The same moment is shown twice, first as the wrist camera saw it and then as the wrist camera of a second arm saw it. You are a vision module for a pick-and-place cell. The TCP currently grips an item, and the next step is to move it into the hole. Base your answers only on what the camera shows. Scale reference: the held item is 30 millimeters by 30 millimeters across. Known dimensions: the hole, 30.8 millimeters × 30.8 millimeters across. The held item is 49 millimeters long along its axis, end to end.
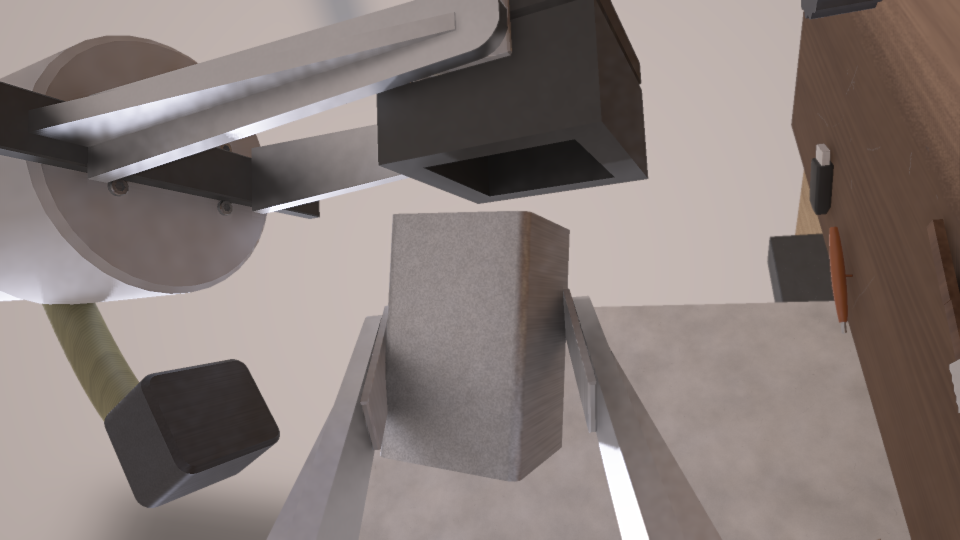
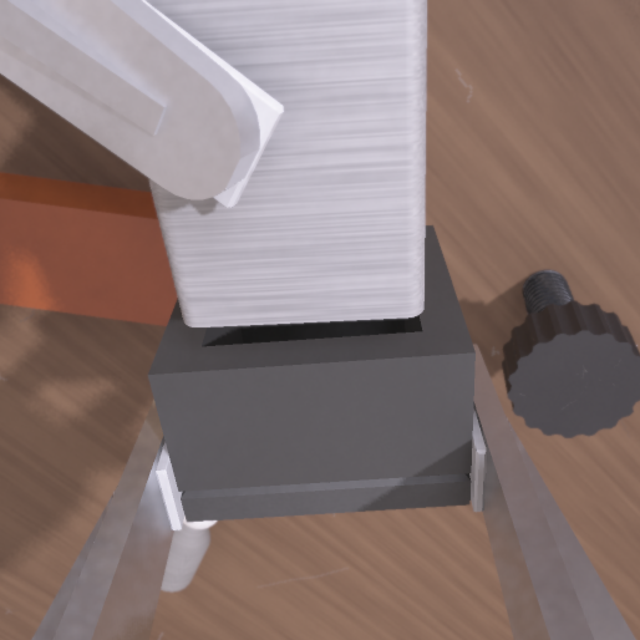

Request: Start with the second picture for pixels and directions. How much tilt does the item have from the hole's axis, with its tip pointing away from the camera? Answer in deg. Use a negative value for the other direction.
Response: 6
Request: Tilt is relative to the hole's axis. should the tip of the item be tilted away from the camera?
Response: no
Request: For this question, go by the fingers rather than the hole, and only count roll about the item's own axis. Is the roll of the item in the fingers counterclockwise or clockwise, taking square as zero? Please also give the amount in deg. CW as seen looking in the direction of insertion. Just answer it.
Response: 22° counterclockwise
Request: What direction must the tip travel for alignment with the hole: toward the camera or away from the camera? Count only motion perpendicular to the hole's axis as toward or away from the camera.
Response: away
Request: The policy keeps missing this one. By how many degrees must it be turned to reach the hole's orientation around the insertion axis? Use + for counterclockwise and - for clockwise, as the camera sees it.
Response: 2°
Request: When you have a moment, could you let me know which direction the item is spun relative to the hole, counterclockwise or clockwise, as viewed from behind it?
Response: Clockwise
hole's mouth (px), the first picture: (524, 172)
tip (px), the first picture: (485, 223)
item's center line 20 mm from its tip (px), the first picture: (481, 315)
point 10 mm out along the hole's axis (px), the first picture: (527, 219)
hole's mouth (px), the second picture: (313, 287)
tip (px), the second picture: (307, 259)
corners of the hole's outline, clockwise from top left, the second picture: (228, 253), (402, 241), (422, 331), (201, 346)
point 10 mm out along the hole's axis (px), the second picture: (307, 228)
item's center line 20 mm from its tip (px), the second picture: (292, 117)
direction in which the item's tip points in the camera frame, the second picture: [0.07, 0.79, 0.61]
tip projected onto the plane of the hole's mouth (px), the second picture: (314, 318)
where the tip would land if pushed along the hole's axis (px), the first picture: (483, 179)
